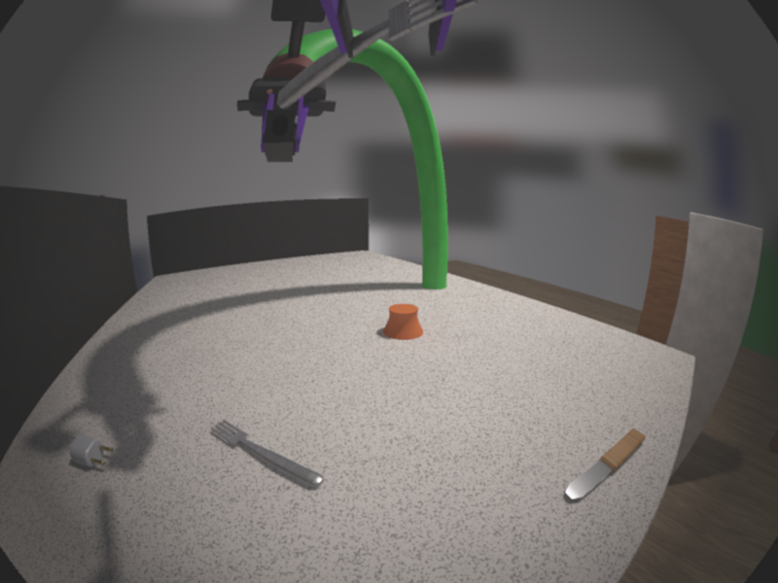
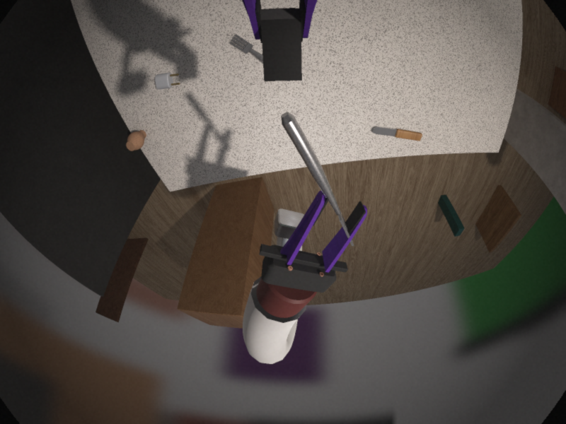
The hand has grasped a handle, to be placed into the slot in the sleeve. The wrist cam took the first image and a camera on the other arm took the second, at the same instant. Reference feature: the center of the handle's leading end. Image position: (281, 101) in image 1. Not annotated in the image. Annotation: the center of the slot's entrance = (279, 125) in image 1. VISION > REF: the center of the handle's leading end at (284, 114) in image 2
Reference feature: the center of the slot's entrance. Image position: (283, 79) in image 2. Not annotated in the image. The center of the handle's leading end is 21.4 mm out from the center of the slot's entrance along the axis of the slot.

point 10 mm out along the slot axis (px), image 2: (283, 94)
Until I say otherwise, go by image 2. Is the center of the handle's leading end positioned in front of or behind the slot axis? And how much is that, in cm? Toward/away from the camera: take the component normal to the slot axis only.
in front, 0.7 cm
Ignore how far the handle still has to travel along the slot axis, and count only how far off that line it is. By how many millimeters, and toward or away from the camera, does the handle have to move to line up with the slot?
7 mm away from the camera.
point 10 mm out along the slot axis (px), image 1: (279, 119)
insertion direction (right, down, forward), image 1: [-0.32, -0.11, 0.94]
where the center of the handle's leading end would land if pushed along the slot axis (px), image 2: (283, 80)
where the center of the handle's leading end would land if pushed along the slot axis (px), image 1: (281, 116)
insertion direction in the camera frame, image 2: [-0.03, -0.77, -0.64]
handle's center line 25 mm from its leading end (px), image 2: (303, 147)
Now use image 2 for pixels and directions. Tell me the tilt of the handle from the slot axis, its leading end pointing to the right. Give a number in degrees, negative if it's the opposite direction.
-28
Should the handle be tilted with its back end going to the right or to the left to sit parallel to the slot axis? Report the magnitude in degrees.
left, 28°
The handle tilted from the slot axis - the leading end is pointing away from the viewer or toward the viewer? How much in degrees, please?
toward, 2°
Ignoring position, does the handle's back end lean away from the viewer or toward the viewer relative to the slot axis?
away
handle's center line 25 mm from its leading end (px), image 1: (302, 83)
